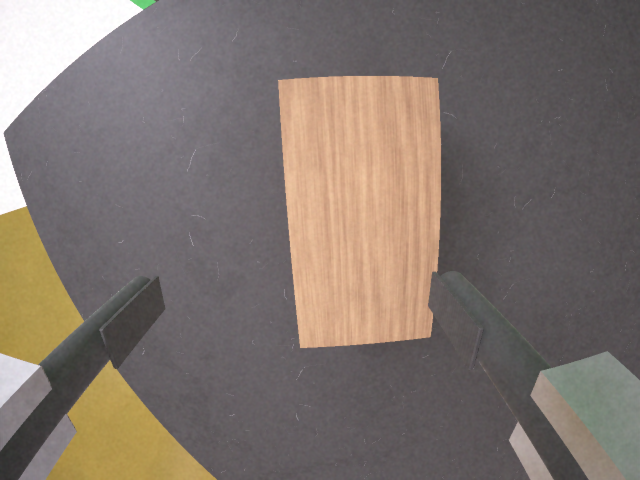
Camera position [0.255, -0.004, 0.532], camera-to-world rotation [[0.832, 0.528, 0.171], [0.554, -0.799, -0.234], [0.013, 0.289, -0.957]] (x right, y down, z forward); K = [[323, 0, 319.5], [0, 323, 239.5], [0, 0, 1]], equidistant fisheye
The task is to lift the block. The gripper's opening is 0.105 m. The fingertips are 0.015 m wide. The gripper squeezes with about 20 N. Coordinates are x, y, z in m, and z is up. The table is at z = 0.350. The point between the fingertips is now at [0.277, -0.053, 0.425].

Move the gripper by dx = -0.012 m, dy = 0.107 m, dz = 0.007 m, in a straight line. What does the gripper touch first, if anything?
Nothing
